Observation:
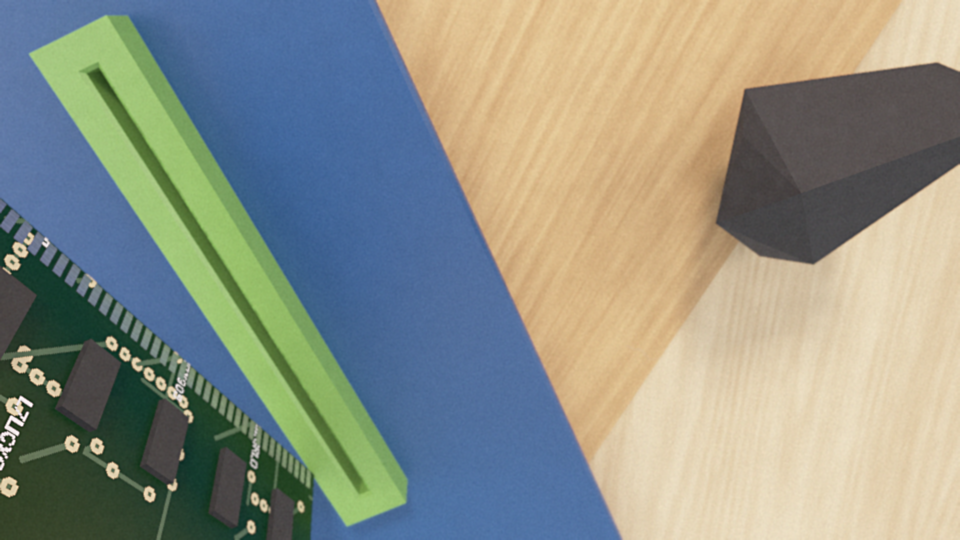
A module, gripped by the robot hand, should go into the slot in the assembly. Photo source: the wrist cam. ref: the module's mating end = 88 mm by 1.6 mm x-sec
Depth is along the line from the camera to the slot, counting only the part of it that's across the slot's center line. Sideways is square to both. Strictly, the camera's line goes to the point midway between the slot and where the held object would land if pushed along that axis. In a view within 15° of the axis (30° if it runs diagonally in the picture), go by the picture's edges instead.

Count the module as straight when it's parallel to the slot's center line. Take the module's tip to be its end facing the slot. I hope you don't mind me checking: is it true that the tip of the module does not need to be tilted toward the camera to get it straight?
Yes
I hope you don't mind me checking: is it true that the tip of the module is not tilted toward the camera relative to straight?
No
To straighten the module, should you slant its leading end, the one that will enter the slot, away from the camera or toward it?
away
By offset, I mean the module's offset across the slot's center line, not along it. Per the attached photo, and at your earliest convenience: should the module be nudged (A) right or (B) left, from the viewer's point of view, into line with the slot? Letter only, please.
A
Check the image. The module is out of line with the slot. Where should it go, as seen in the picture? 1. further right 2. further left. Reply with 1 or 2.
1
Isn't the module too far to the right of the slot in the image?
No
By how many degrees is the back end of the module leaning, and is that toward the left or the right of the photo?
15°, toward the right.
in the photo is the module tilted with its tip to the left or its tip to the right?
left
